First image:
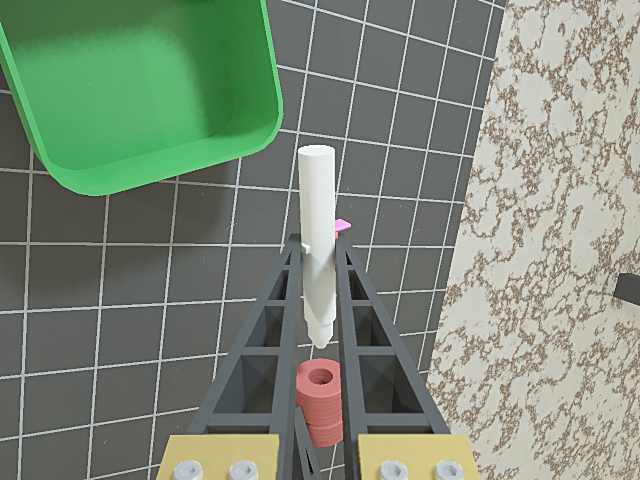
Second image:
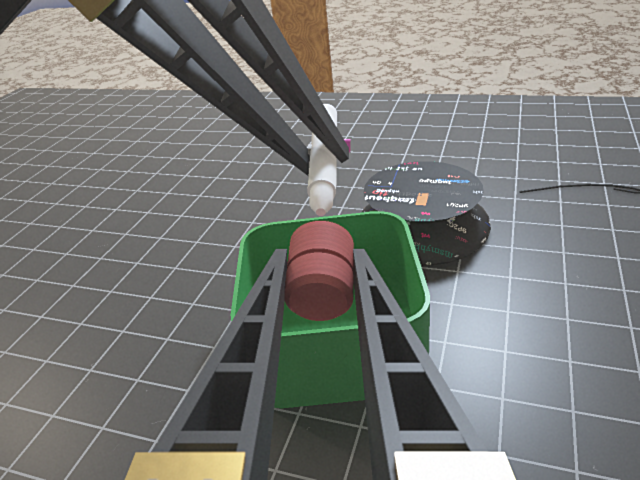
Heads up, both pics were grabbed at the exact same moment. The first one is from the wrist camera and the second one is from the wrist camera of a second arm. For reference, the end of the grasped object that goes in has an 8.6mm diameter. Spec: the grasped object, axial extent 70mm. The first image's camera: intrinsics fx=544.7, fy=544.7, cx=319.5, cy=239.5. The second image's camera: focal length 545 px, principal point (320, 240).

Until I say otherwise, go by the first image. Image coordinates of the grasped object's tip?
(320, 345)
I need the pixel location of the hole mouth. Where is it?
(320, 376)
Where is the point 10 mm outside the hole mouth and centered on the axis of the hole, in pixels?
(320, 354)
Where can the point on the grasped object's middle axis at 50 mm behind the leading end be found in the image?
(317, 212)
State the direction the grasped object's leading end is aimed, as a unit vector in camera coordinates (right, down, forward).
[0.02, 0.90, 0.44]
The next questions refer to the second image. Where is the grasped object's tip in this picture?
(320, 212)
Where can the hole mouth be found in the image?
(321, 244)
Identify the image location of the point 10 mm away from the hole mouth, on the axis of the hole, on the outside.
(323, 224)
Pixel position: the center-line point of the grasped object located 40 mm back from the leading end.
(323, 150)
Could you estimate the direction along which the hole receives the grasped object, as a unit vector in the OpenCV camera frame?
[-0.05, 0.67, -0.74]
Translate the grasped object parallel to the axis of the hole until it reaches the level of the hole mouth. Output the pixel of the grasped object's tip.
(318, 240)
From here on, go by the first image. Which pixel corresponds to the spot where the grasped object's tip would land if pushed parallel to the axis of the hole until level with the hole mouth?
(320, 379)
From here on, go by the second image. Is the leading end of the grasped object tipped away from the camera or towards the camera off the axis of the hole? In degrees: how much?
Towards, 1°
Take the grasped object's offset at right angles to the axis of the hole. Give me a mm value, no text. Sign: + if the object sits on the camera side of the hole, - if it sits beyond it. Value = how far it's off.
1.3
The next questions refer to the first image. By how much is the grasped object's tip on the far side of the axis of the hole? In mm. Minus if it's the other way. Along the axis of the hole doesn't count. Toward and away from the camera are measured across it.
-1.7
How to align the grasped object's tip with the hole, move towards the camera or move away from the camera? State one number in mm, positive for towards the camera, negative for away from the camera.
-1.7
